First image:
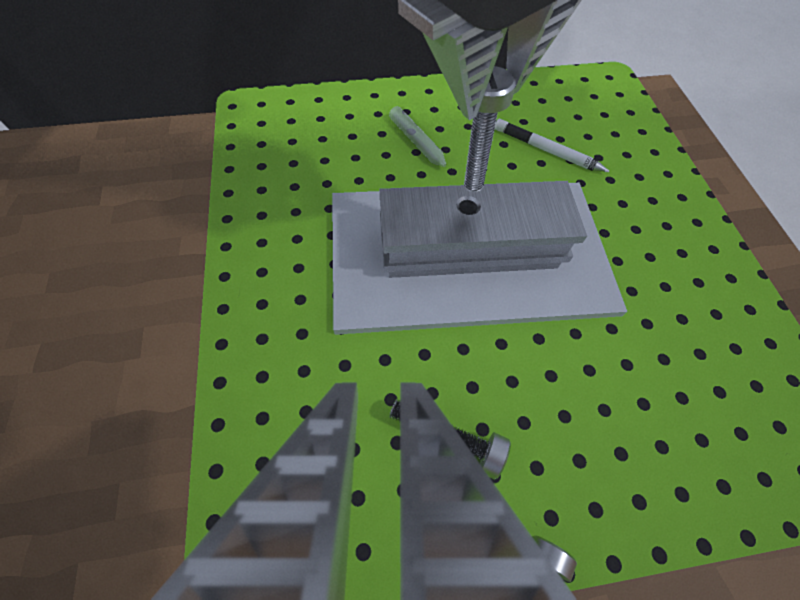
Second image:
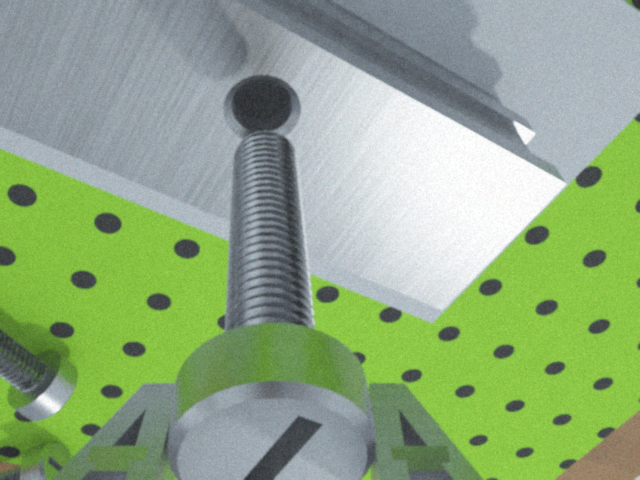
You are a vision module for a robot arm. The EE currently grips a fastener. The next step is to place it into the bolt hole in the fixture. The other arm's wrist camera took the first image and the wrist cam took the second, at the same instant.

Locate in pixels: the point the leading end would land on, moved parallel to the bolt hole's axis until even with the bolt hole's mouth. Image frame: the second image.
(262, 110)
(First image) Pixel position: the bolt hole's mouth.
(468, 205)
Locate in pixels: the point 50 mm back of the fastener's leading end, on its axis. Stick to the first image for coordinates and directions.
(485, 110)
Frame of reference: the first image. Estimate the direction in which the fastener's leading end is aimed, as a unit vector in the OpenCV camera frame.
[0.03, 0.51, 0.86]
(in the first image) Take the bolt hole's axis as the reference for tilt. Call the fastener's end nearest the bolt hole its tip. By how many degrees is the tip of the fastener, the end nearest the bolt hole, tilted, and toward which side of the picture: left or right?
3.7° to the right
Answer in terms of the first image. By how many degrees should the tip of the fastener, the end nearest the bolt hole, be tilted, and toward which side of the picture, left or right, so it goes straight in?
3.7° to the left
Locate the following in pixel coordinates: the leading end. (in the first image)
(473, 185)
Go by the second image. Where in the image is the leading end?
(265, 158)
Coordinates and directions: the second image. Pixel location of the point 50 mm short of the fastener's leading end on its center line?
(270, 353)
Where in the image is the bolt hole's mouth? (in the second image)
(262, 110)
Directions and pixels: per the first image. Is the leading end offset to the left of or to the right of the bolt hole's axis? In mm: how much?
0.0 mm
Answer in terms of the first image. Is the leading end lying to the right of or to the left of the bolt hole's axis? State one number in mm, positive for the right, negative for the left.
0.0
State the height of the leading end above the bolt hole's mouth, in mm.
17.7 mm
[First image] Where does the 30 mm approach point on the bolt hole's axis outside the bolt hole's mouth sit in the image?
(477, 170)
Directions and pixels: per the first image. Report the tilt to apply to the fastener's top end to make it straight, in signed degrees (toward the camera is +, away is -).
+1.5°
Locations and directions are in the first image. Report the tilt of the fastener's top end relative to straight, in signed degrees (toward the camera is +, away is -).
-1.5°
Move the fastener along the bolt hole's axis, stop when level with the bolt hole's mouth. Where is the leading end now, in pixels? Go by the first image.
(468, 205)
